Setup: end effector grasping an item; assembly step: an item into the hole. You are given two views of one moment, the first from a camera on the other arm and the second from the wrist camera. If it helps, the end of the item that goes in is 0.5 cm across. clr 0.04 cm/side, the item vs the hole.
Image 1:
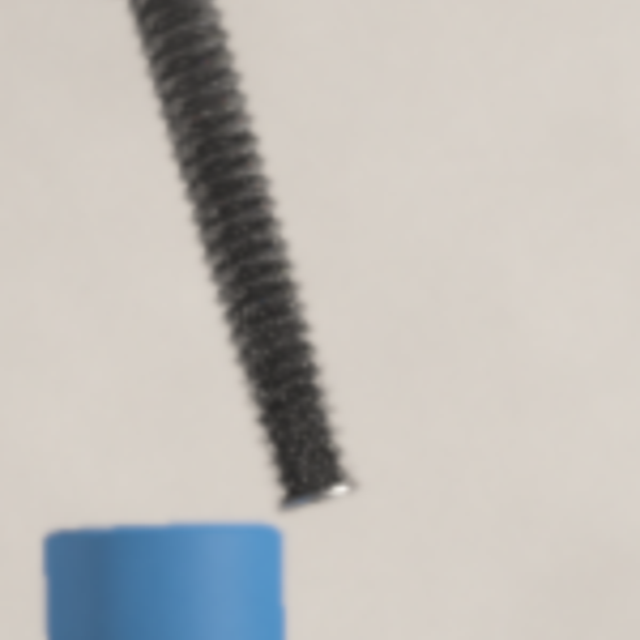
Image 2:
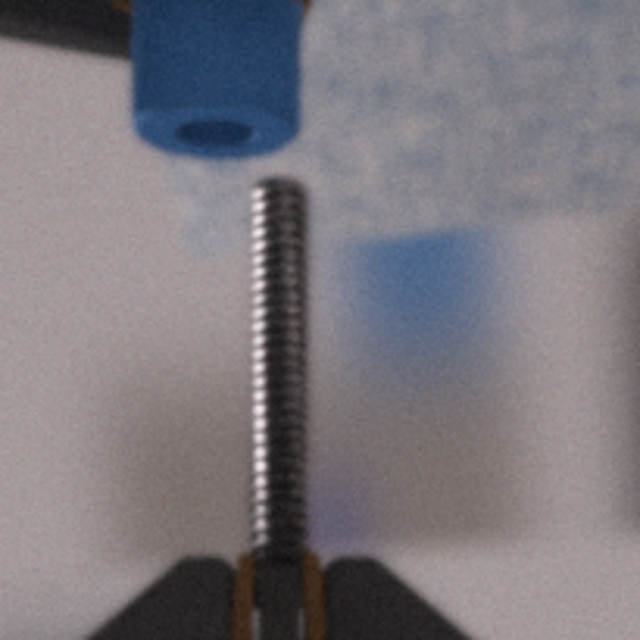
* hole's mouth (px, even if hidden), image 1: [162, 528]
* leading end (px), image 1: [319, 502]
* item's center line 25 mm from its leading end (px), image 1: [187, 52]
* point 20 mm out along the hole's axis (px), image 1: [150, 134]
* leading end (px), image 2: [279, 191]
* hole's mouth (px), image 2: [216, 134]
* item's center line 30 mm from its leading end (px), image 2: [279, 549]
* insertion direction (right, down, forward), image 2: [0.01, -1.00, -0.05]
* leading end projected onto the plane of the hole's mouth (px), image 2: [279, 173]
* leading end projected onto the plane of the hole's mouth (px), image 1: [320, 527]

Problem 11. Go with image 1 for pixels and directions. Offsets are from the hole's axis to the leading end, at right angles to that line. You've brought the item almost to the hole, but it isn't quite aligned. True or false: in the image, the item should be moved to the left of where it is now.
True

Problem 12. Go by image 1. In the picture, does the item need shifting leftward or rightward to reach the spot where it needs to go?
It needs shifting leftward.

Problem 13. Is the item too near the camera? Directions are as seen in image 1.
No

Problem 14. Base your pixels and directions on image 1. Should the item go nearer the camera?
Yes

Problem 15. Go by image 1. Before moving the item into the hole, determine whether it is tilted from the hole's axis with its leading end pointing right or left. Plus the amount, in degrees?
right, 15°

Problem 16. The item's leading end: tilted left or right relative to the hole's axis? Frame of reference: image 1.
right

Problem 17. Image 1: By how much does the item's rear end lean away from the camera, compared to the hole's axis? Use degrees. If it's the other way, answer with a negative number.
-1
